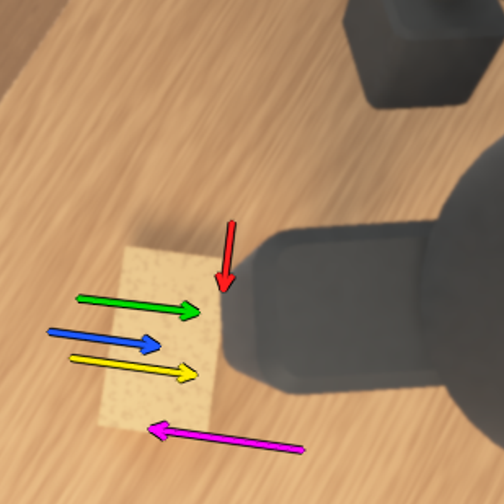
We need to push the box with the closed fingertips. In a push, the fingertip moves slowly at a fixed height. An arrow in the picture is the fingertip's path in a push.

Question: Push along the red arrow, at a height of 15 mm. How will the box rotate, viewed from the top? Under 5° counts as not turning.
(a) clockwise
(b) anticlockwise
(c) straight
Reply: a
